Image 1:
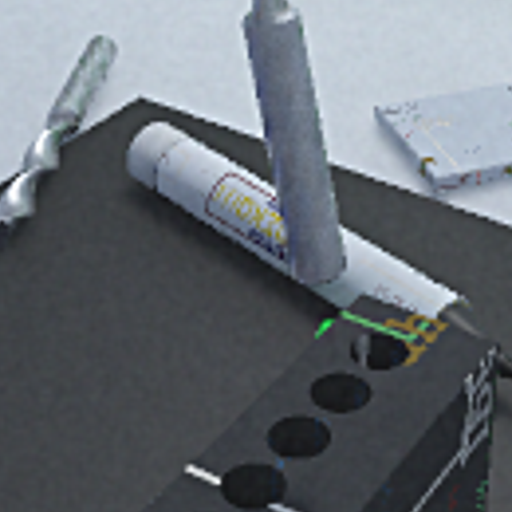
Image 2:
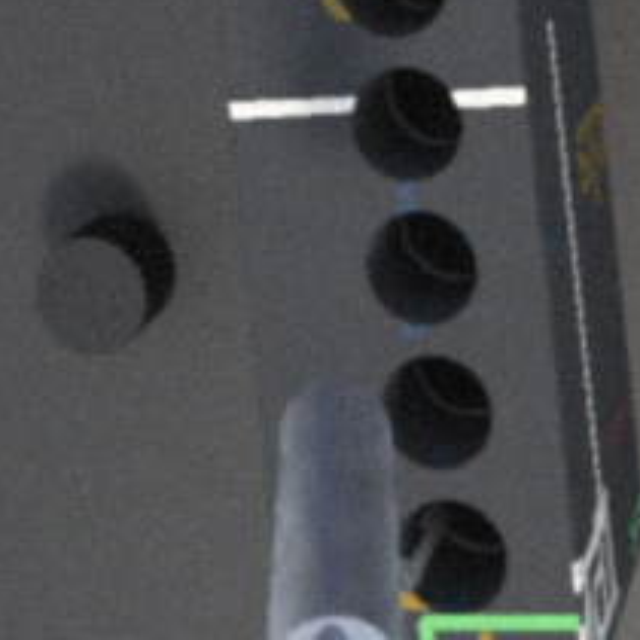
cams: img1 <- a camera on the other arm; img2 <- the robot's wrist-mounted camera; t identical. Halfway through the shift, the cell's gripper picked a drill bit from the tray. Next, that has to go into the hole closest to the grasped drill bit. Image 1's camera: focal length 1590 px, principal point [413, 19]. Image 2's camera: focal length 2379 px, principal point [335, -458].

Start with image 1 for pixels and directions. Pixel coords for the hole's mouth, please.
[298, 437]

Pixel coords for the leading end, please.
[320, 274]

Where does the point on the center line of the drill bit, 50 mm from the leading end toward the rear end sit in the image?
[272, 24]

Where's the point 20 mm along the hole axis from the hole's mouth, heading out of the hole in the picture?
[300, 355]

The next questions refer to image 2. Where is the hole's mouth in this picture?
[421, 267]

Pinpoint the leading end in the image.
[335, 429]

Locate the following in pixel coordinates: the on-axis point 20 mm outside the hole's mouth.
[379, 323]

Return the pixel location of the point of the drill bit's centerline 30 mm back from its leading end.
[335, 562]

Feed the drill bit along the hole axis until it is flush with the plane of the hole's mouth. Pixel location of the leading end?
[416, 314]

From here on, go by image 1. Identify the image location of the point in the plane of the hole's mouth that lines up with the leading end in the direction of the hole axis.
[317, 424]

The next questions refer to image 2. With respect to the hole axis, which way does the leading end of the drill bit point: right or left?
Left

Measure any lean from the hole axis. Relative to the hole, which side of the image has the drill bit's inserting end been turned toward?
Left

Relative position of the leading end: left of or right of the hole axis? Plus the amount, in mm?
Left, 1 mm

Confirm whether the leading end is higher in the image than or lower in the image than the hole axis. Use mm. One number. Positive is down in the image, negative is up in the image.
5

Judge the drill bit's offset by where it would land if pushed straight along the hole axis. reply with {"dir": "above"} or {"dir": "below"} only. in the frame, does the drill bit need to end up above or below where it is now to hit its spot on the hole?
{"dir": "above"}

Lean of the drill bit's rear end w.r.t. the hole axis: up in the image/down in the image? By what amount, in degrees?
0°

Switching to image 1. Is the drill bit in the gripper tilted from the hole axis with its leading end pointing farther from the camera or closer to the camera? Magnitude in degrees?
Closer, 9°

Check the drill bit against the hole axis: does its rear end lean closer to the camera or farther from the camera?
Farther

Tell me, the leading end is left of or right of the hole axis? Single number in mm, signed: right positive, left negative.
4

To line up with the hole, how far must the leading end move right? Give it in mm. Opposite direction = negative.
-4
